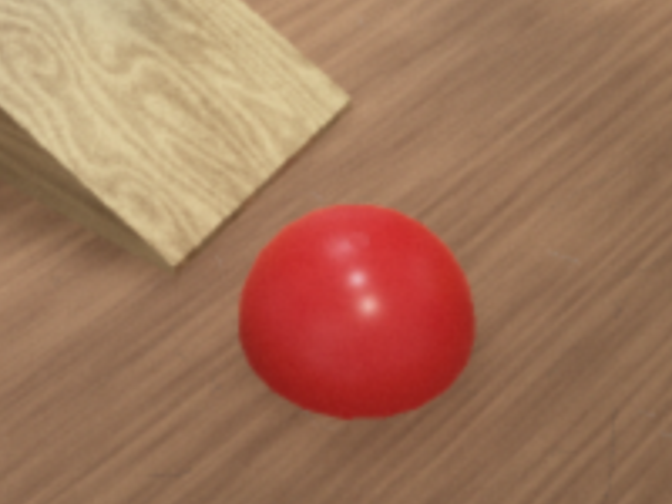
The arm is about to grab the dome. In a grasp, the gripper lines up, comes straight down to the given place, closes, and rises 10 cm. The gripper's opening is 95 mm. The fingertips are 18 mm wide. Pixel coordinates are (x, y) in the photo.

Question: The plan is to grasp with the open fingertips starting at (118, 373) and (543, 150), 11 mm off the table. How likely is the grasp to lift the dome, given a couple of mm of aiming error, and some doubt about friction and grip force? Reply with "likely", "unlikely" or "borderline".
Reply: borderline
